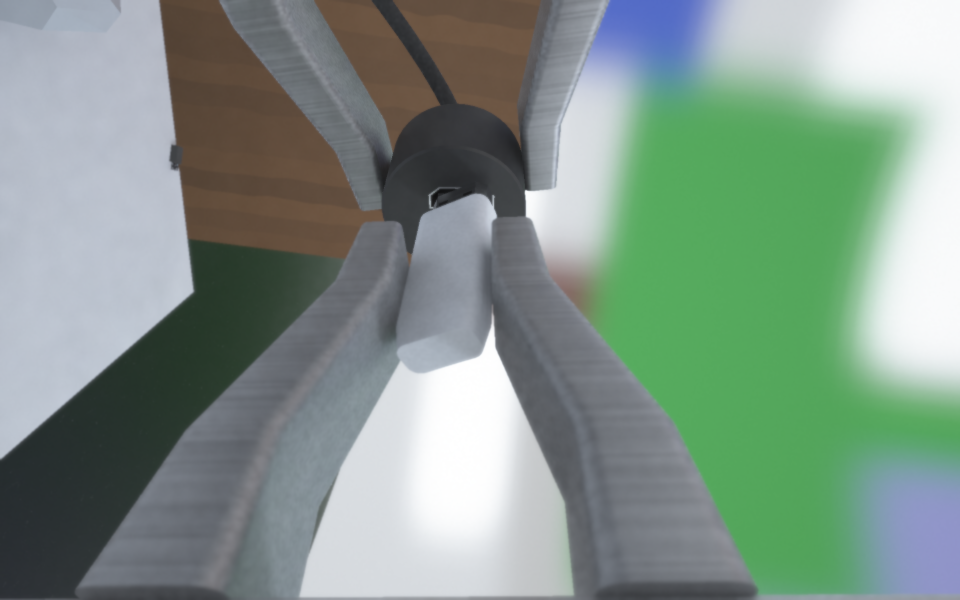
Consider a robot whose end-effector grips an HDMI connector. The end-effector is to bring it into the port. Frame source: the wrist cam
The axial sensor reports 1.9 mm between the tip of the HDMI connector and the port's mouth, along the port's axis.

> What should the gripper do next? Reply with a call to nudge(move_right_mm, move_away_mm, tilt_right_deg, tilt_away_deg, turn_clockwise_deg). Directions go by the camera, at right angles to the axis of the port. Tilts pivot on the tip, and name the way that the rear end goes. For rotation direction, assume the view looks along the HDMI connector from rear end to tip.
nudge(0.1, 1.7, 2, 1, 26)
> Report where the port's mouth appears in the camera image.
[461, 198]
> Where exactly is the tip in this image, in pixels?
[461, 196]
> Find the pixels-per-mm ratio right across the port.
4.2
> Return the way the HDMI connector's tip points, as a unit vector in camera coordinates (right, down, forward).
[0.05, -0.66, 0.75]
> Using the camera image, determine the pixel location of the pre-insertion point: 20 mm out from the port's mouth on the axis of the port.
[458, 249]
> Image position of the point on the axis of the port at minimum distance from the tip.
[461, 202]
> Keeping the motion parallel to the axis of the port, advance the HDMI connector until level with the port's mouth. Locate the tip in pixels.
[461, 192]
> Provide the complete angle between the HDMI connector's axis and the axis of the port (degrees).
2.3 degrees
